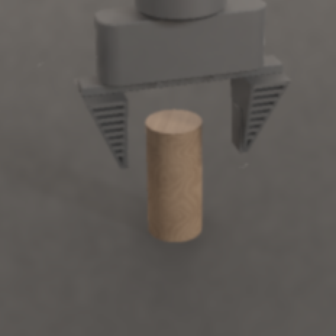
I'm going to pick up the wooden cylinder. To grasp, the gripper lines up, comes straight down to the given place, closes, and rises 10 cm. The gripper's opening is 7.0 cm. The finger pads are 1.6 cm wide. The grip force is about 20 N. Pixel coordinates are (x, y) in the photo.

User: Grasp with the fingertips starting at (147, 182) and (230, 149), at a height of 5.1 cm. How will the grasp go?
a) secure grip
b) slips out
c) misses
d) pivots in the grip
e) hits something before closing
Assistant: a
